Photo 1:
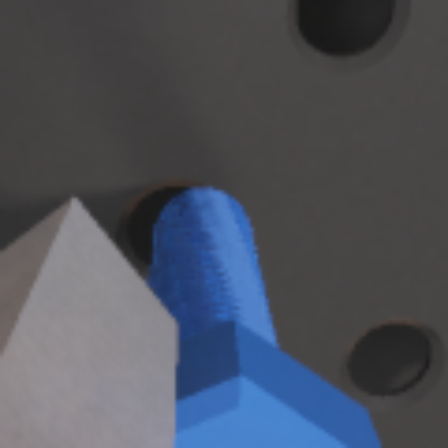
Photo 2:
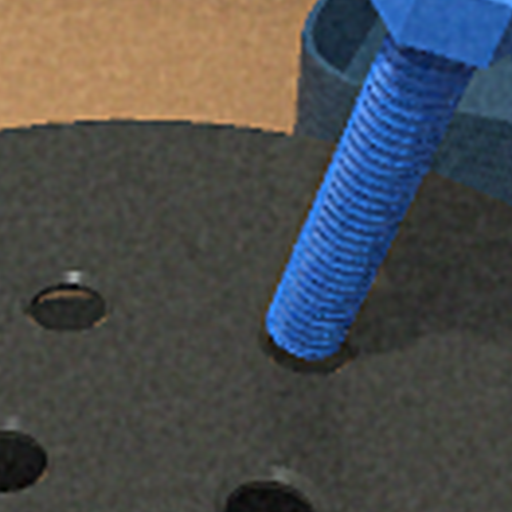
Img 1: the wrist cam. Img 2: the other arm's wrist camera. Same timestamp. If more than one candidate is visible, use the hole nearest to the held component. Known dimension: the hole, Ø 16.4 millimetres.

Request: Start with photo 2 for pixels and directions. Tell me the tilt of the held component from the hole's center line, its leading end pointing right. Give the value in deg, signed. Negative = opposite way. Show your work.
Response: Leading end at [303, 330]
50 mm back along its center line: [384, 152]
If it were straight, that would be at [323, 124]
The difference has a component of 63.1 px right
At about 5.76 px/mm, that's 63.1 / 5.76 = 11.0 mm
Its back end leans asin(11.0 / 50) = 13° that way, so its leading end points left
So: -13
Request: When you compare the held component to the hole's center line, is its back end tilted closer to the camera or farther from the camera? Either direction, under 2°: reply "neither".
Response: closer
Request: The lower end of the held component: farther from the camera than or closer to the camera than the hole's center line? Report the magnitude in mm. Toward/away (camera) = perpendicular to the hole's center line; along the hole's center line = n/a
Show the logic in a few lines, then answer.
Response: Photo 2: leading end at [303, 330], hole at [308, 340]
Photo 1: leading end at [202, 232], hole at [175, 234]
Let g be the gap along the axis, d the offset away from photo 2's camera, and s the offset to the right in photo 2
s ≈ -1.2 mm
In photo 2 it looks 1.9 mm out along the axis: 0.75 g + 0.66 d = 1.9
In photo 1 it looks 4.3 mm across the axis (right is positive): -0.72 d - 0.7 s = 4.3
Solving: g = 6.8 mm, d = -4.8 mm
So: closer, 4.8 mm
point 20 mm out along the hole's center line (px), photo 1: [192, 292]
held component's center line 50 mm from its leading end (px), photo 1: [208, 341]
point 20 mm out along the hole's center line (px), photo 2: [316, 265]
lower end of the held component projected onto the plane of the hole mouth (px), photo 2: [301, 355]
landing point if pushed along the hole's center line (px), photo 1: [196, 214]
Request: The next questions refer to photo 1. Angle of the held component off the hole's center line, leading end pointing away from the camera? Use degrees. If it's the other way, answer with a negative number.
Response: 13
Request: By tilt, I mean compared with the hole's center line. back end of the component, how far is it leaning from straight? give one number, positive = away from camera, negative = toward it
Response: -13°
